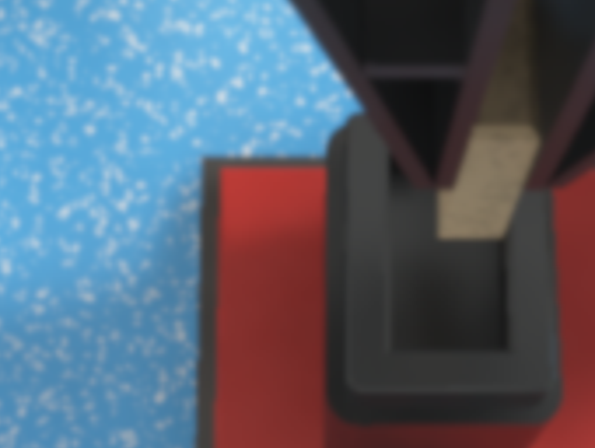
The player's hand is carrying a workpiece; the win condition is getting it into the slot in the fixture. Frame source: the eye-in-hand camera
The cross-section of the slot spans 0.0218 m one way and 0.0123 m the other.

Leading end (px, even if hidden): (467,163)
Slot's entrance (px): (448,247)
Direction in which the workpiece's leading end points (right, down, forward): [-0.05, 0.27, 0.96]
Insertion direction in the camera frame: [-0.05, 0.27, 0.96]
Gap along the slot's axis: 17.9 mm
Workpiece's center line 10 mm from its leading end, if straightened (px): (480,119)
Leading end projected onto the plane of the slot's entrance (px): (450,228)
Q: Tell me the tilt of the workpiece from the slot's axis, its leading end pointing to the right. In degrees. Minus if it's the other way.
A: 0
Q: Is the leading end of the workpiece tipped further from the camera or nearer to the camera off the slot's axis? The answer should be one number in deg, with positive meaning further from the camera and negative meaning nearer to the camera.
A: 0
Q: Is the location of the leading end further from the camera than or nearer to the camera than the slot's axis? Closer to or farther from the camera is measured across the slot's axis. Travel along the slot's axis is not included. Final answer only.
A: Further
